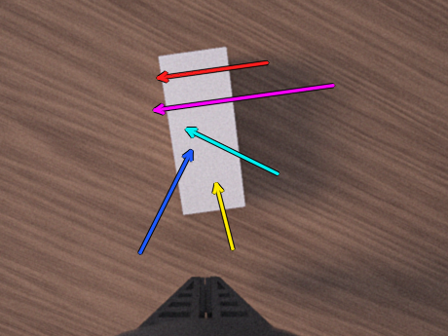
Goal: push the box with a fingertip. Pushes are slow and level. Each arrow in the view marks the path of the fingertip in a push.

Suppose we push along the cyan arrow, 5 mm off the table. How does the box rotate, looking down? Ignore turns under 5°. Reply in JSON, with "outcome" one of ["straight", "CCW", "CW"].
{"outcome": "CW"}
